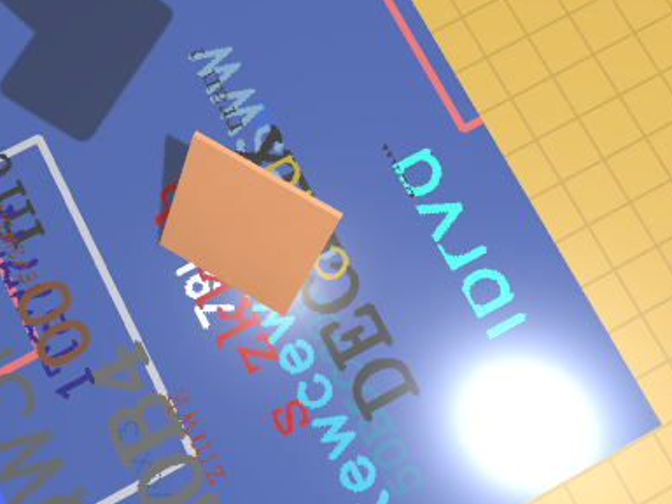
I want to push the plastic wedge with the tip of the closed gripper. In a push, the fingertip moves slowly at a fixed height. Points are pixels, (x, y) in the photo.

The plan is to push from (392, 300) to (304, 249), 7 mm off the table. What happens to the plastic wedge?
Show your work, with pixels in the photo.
In the photo, it goes mostly left.
The center of mass is at (252, 219).
The push's line passes through the center of mass.
Pushing left, through the center of mass, slides it with almost no turn.
Answer: It slides along with almost no turn.
